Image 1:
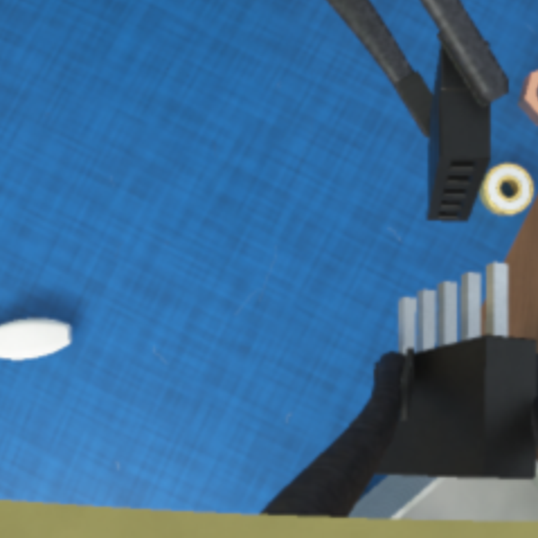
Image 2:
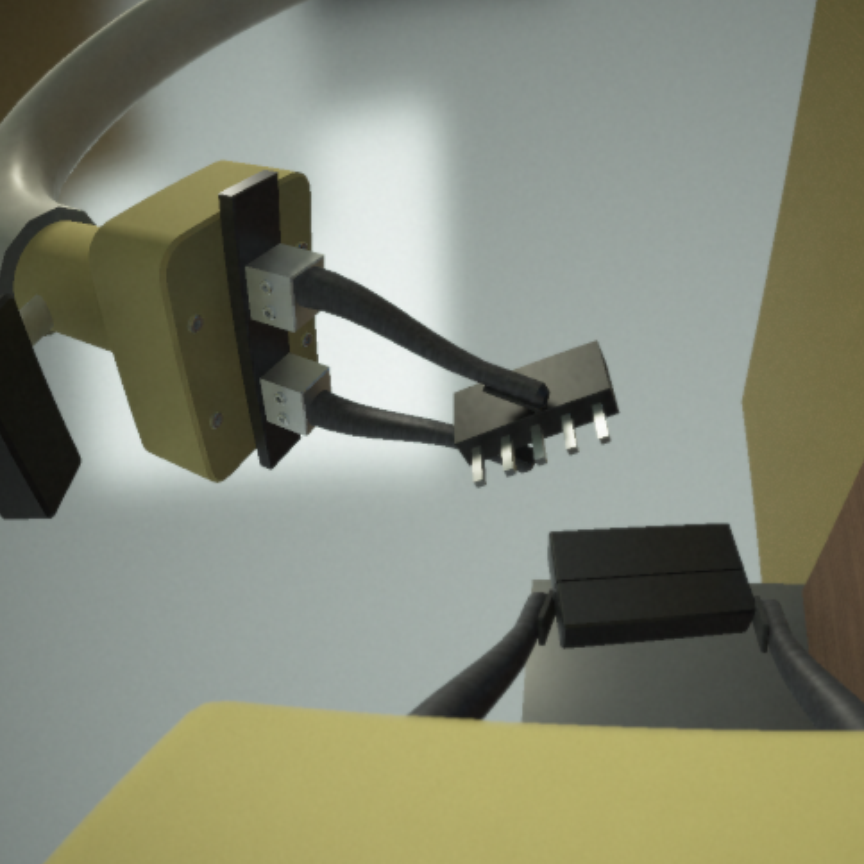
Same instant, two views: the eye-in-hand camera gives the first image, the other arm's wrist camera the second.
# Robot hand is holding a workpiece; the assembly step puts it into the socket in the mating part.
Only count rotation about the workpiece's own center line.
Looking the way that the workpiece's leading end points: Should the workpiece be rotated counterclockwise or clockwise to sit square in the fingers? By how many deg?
29° counterclockwise
